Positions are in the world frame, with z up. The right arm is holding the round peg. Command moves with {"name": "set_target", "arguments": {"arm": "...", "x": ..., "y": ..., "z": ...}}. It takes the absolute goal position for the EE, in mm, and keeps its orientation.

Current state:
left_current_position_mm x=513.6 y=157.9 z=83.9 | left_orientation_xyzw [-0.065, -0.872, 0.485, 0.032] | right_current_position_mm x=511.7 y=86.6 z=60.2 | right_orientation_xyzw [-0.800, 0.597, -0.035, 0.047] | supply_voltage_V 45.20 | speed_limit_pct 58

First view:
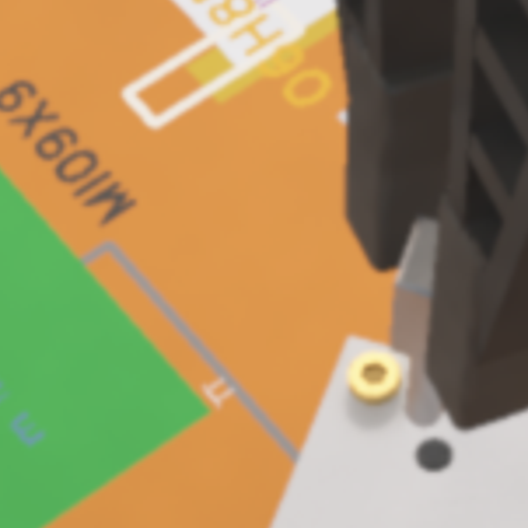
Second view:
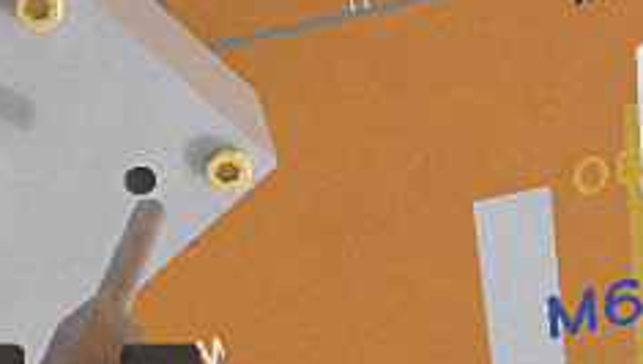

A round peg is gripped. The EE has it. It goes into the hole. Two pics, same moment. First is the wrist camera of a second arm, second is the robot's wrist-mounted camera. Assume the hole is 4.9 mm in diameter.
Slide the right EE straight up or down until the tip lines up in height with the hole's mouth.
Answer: {"name": "set_target", "arguments": {"arm": "right", "x": 511.7, "y": 86.6, "z": 49.8}}

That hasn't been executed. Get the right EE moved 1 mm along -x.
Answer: {"name": "set_target", "arguments": {"arm": "right", "x": 510.7, "y": 86.6, "z": 60.2}}

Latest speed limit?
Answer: 58%
